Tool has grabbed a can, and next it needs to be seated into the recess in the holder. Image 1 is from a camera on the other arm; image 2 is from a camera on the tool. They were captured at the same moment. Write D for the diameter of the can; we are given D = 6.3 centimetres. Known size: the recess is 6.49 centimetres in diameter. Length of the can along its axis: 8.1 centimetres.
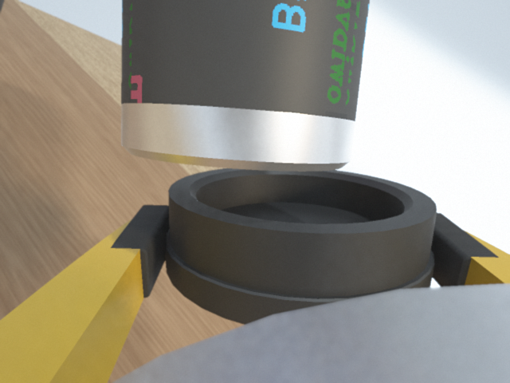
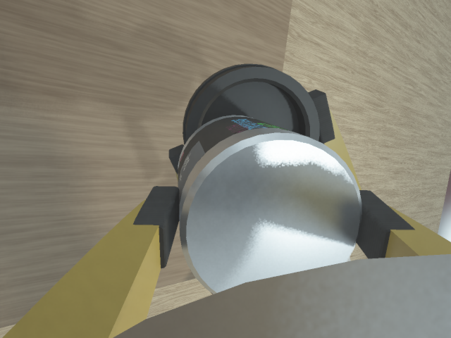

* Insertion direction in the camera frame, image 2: [-0.14, -0.32, 0.94]
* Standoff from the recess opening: 11 mm
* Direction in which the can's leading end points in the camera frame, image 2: [-0.15, -0.23, 0.96]
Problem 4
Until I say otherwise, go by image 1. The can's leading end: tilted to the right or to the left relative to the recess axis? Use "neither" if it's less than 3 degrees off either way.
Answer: neither
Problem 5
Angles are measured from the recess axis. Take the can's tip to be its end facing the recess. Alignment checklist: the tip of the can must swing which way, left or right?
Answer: right
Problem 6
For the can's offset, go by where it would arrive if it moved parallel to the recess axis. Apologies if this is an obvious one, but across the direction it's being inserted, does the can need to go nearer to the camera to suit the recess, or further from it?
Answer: further
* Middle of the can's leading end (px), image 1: (237, 157)
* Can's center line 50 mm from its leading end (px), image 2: (254, 198)
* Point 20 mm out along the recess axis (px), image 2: (263, 146)
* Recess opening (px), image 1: (297, 188)
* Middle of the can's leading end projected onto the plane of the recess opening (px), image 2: (230, 164)
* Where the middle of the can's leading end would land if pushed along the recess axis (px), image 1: (236, 194)
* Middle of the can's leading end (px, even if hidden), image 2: (233, 170)
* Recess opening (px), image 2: (254, 138)
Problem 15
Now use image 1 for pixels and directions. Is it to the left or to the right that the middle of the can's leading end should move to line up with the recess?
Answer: Right
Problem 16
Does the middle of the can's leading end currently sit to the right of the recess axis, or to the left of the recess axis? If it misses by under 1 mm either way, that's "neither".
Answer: Left
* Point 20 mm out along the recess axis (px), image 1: (301, 125)
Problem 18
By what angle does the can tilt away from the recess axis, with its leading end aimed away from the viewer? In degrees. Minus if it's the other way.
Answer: -4
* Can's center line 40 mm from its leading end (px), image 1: (247, 8)
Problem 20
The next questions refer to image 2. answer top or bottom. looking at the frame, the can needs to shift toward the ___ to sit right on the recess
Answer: top
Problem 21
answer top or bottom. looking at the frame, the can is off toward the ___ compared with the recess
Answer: bottom
